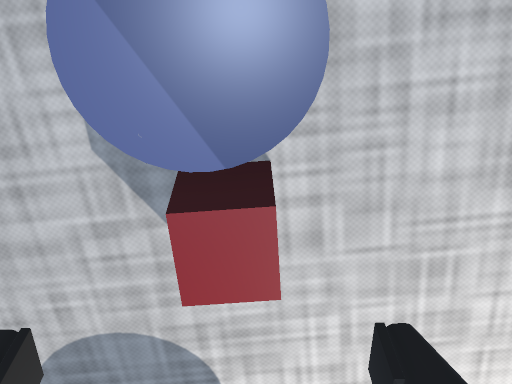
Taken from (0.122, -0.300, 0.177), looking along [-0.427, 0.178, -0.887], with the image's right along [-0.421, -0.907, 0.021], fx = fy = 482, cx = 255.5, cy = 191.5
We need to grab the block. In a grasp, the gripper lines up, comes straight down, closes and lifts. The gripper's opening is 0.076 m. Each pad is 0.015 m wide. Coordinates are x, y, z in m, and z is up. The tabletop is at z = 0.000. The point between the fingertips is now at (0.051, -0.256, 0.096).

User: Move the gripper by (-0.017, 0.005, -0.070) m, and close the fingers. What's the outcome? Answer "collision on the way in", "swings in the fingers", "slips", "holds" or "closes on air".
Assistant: holds

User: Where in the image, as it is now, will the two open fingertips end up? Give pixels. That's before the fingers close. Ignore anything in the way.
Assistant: (125, 242) and (328, 240)

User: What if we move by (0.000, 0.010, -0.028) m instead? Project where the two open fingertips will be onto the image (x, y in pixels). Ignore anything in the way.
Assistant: (46, 288) and (315, 284)

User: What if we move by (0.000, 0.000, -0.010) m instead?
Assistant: (53, 320) and (361, 315)

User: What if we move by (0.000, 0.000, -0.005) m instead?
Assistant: (46, 334) and (365, 329)

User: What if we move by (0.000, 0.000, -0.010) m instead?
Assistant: (53, 319) and (361, 315)
